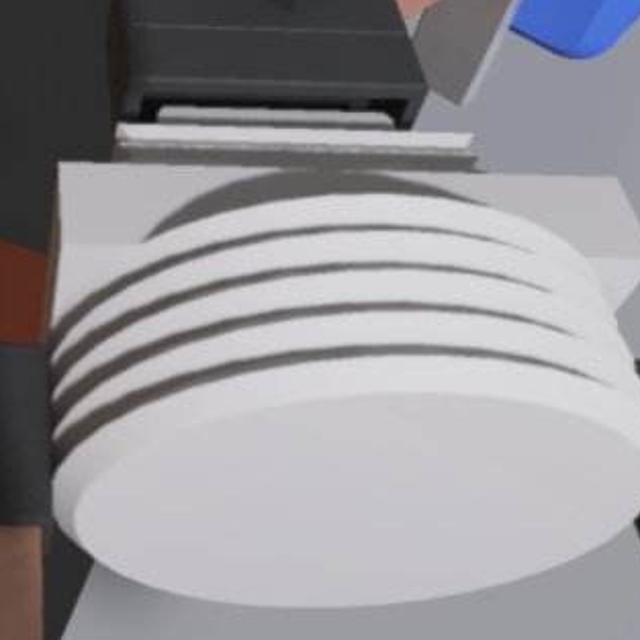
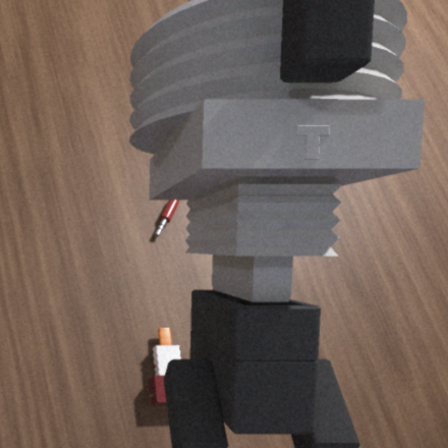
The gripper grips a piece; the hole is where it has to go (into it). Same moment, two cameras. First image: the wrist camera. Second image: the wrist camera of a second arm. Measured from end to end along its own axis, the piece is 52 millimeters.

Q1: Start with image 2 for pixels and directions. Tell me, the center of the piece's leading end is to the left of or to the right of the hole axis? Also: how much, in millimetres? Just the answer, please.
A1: 0.0 mm
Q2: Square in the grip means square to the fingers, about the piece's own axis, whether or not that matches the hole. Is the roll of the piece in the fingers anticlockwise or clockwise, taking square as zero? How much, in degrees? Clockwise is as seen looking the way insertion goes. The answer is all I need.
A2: 0.0°
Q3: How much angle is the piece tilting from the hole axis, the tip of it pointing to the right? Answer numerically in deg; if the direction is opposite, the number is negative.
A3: 0.0
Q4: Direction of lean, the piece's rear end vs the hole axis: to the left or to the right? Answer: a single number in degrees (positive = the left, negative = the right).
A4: 0.0
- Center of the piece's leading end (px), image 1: [267, 129]
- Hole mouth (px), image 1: [267, 127]
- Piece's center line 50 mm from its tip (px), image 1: [348, 497]
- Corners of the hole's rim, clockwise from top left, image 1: [142, 91], [410, 98], [383, 160], [131, 153]
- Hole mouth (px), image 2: [246, 296]
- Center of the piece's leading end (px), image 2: [246, 294]
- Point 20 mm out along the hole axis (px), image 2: [249, 202]
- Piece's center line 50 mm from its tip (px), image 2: [255, 51]
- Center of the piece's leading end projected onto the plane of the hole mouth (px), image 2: [246, 296]
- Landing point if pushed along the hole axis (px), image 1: [267, 127]
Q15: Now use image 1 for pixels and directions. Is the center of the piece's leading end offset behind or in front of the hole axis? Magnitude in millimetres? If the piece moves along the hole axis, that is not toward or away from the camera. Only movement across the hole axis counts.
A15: 0.0 mm
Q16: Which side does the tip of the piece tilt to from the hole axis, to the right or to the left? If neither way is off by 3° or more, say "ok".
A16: ok
